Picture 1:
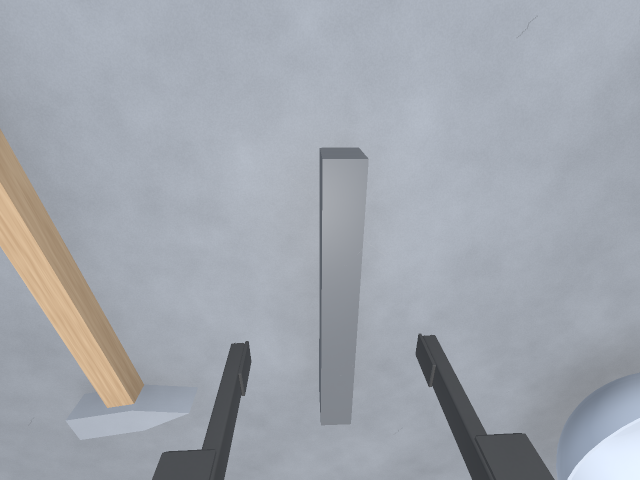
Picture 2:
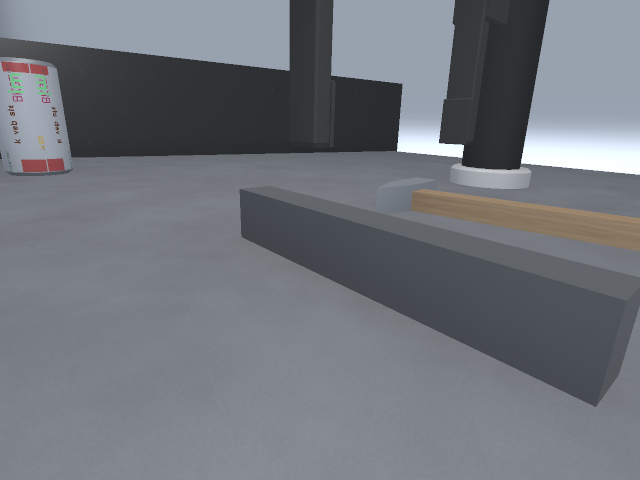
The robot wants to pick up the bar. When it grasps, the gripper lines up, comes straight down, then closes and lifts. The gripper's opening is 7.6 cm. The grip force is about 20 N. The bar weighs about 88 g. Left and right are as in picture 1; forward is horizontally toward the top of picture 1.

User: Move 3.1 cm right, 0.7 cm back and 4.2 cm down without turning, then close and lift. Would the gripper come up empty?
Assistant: No

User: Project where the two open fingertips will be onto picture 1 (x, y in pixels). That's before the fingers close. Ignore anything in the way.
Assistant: (315, 305) and (444, 300)

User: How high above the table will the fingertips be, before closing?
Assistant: 1.5 cm

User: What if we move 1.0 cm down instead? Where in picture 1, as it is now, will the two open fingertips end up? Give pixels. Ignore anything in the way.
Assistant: (253, 335) and (410, 329)

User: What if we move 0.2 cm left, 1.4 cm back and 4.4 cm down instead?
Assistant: (259, 313) and (386, 308)

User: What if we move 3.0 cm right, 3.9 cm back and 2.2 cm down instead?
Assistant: (316, 372) and (447, 366)

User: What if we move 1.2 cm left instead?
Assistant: (222, 351) and (390, 344)
